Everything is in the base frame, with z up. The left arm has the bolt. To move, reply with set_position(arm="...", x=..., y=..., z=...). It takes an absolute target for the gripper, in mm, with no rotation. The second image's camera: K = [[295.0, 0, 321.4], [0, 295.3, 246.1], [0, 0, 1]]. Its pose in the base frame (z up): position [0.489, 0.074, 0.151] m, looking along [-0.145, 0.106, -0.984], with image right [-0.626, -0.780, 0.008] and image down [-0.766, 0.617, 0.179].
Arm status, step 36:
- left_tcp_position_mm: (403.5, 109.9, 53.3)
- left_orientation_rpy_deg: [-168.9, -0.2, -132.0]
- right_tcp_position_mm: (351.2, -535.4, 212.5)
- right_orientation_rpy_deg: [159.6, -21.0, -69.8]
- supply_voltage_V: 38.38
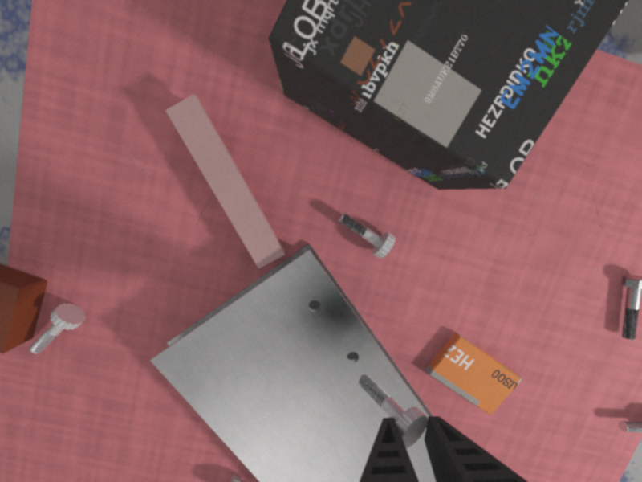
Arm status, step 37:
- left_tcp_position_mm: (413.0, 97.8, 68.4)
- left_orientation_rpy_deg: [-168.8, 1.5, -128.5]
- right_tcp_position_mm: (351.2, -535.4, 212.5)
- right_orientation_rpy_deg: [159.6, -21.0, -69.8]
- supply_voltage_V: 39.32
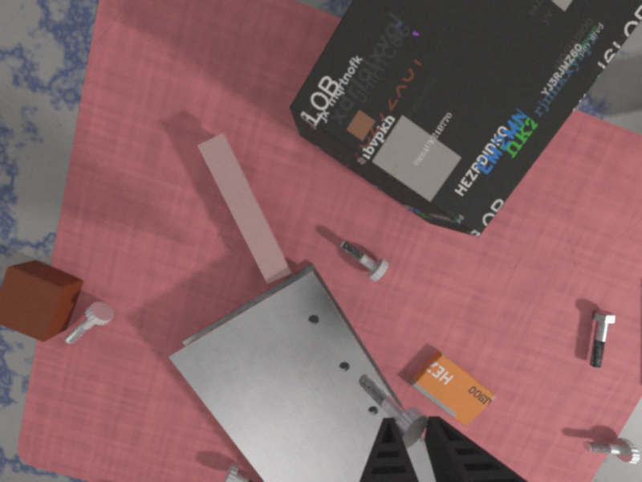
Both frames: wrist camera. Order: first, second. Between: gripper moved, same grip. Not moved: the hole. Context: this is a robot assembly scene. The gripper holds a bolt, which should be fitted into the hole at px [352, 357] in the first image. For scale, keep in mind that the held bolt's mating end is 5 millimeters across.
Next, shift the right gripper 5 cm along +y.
set_position(arm="right", x=351.2, y=-485.4, z=212.5)
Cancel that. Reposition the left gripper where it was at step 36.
set_position(arm="left", x=403.5, y=109.9, z=53.3)
